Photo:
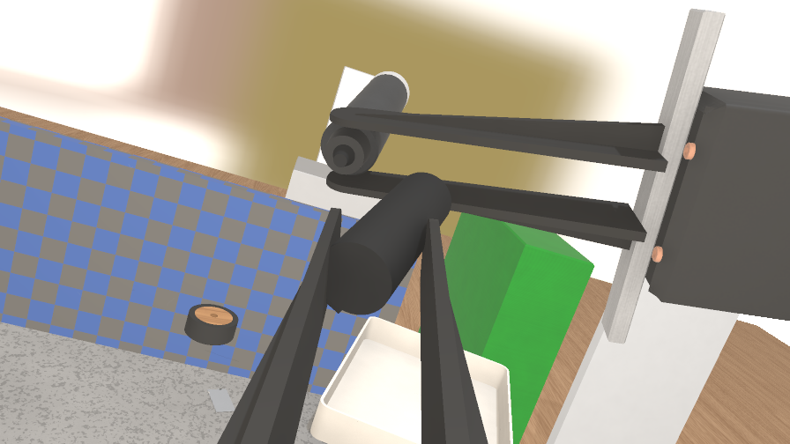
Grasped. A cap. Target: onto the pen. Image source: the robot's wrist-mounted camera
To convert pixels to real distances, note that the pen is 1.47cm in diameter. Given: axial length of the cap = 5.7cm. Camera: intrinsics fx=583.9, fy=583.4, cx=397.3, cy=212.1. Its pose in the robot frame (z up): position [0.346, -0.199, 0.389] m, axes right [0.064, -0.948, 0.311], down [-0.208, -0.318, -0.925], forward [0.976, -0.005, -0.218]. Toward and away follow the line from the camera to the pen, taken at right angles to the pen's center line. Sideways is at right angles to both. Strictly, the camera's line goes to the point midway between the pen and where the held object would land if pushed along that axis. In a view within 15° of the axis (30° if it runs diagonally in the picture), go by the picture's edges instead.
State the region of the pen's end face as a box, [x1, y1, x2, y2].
[333, 154, 347, 167]

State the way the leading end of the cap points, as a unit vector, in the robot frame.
[0.96, -0.19, 0.21]

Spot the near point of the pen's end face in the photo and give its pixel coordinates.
(342, 154)

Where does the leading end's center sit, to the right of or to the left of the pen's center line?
right

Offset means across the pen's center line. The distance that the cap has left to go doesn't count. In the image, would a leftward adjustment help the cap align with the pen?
Yes

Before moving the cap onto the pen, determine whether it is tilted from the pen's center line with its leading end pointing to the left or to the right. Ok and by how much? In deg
11° right

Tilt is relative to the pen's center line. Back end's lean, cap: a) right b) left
b

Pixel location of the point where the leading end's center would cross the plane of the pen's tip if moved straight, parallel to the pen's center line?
(425, 192)

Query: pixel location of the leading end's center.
(423, 199)

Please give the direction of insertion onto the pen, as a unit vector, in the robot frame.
[0.98, 0.00, 0.19]

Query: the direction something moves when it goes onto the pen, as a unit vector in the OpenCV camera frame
[0.12, -0.38, 0.92]

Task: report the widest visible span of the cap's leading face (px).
57

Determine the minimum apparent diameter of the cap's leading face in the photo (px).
52

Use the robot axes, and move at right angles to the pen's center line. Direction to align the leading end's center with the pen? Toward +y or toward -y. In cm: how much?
2.9 cm +y

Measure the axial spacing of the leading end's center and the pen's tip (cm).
0.6

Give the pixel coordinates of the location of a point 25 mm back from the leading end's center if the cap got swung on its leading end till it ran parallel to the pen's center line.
(415, 233)

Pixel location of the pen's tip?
(340, 160)

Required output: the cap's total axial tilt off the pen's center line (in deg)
11
